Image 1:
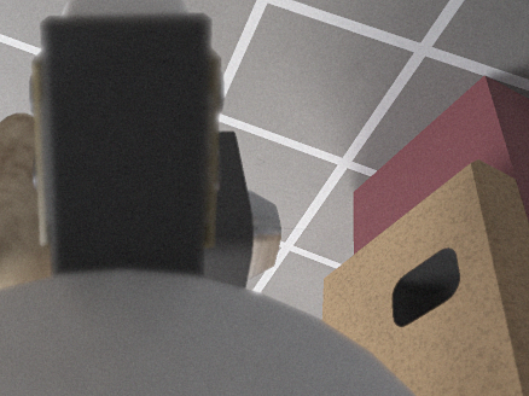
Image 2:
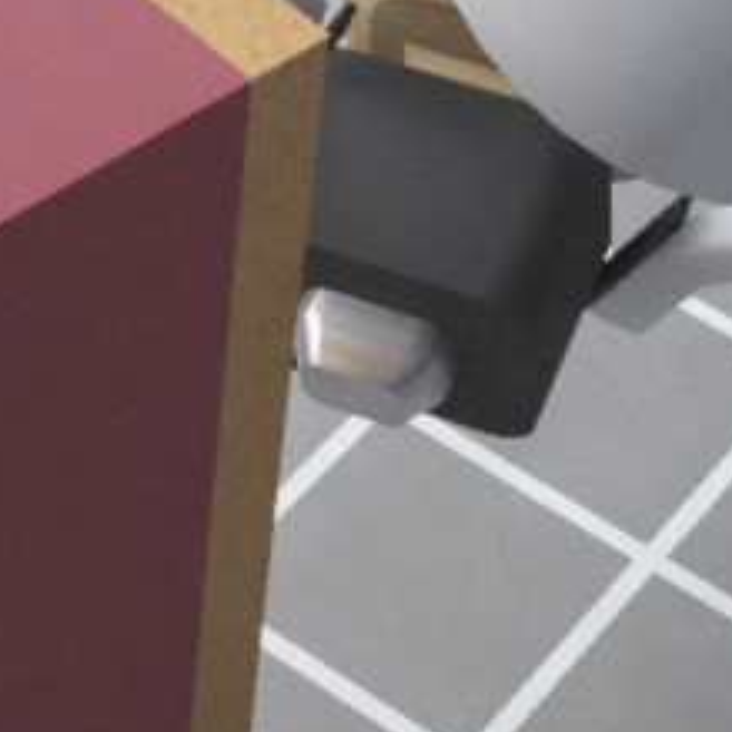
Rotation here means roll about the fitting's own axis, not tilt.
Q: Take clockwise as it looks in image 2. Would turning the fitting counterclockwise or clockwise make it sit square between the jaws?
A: clockwise
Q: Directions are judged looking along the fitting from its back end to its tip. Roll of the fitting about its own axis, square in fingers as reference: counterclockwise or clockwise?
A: clockwise
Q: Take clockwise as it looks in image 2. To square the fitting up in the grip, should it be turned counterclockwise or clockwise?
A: clockwise
